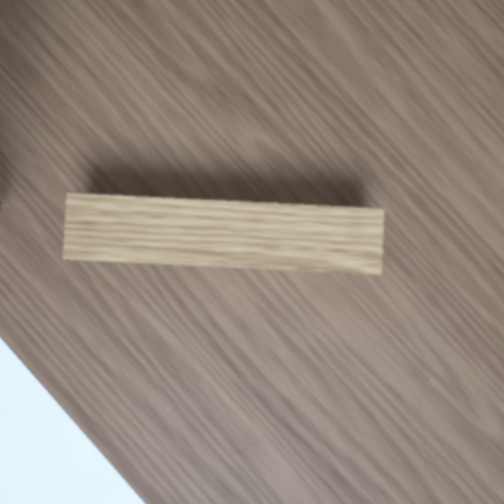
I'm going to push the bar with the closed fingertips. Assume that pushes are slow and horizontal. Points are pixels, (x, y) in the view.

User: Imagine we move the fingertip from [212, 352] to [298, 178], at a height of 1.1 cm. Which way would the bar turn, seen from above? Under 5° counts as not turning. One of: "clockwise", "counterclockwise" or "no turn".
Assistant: counterclockwise
